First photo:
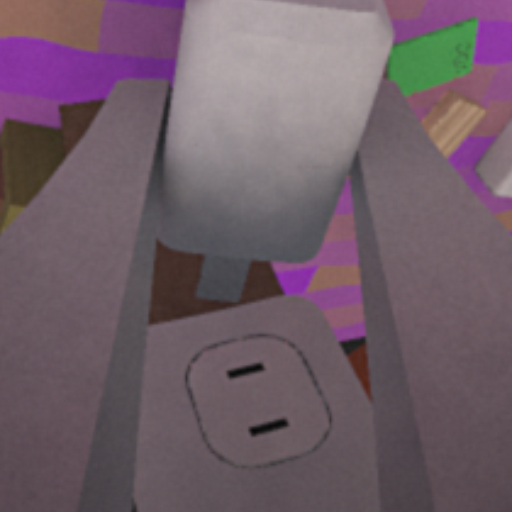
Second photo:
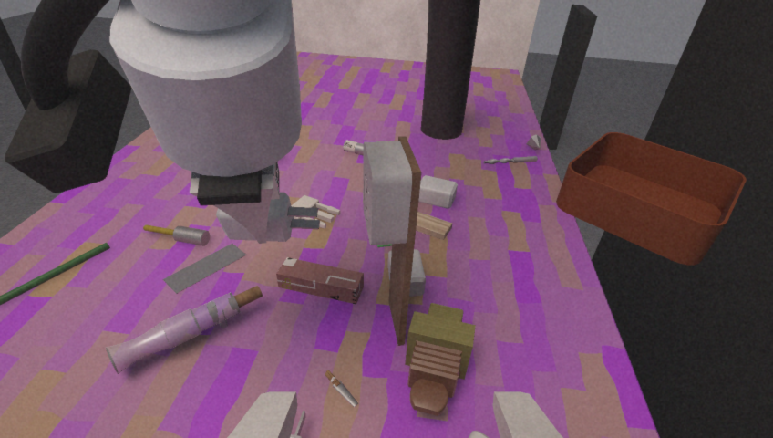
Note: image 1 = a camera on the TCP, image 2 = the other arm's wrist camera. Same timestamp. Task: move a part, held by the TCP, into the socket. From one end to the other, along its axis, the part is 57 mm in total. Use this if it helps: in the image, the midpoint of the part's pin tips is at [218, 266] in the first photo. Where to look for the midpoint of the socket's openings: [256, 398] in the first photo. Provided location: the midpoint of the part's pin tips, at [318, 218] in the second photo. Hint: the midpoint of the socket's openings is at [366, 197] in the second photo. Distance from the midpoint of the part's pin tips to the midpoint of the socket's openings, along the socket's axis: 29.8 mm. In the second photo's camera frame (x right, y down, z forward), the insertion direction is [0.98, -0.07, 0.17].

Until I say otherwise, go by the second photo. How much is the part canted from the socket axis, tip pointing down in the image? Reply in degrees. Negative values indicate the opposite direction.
6

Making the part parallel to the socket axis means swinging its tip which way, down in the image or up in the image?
up

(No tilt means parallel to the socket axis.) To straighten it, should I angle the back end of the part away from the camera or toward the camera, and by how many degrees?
Toward the camera, 8 degrees

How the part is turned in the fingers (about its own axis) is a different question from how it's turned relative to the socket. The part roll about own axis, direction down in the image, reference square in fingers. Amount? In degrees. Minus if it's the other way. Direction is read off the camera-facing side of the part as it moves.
0

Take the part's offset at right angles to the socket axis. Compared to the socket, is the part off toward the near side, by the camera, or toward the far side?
Toward the far side, 5 mm.

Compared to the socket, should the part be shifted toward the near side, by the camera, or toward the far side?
Toward the near side, 5 mm.

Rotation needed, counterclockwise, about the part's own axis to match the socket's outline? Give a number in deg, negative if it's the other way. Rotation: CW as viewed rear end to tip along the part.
18

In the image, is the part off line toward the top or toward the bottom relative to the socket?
Toward the bottom

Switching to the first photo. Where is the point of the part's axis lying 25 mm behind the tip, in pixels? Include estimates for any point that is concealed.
[244, 158]

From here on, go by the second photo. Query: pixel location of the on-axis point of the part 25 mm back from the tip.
[277, 217]

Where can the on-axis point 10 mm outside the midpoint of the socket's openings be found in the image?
[350, 198]

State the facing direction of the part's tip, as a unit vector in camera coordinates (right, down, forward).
[1.00, 0.04, 0.04]

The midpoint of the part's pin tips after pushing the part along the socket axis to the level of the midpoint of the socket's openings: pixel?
[366, 215]

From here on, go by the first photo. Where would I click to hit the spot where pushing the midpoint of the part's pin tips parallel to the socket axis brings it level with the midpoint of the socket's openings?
[223, 350]

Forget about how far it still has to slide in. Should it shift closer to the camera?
Yes

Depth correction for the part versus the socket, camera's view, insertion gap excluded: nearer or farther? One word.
nearer
